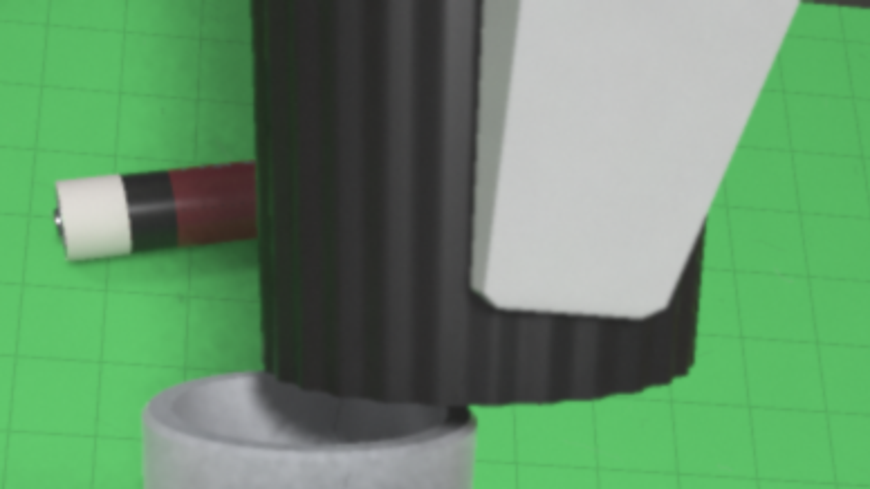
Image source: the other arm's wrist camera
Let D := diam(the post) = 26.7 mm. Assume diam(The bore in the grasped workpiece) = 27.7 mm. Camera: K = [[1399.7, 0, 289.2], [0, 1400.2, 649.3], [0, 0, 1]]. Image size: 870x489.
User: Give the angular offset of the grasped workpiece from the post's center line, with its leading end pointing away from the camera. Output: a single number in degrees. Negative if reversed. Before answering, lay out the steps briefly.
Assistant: If it were straight, the grasped workpiece would be seen about 78° from end-on
It's seen about 79° from end-on
Its tail end leans 79 - 78 = 1° away from the camera, so its leading end points towards the camera
So: -1

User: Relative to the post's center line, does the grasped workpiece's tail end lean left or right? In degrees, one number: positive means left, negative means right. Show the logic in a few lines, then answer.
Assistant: Leading end at (473, 359)
20 mm back along its center line: (481, 87)
If it were straight, that would be at (493, 87)
The difference has a component of 12.3 px left
At about 13.68 px/mm, that's 12.3 / 13.68 = 0.9 mm
Its tail end leans asin(0.9 / 20) = 3° that way, so its leading end points right
So: 3

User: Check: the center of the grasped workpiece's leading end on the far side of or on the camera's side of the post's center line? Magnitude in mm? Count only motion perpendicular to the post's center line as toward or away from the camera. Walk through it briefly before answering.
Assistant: Leading end at (473, 359), post at (309, 406)
Gap along the axis ≈ 3.7 mm
Pushed straight on, it lands at (470, 405)
Its miss has a component of 7.3 px away from the camera
Scale that way ≈ 3.14 px/mm
Offset = 7.3 / 3.14 = 2.3 mm
So: Far side, 2.3 mm

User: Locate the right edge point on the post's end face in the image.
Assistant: (471, 412)

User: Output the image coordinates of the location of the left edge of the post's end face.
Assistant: (150, 400)

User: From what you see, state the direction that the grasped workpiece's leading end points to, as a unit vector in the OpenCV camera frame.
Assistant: [0.02, 0.92, 0.38]

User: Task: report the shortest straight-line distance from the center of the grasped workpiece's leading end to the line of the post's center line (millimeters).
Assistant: 13.0 mm
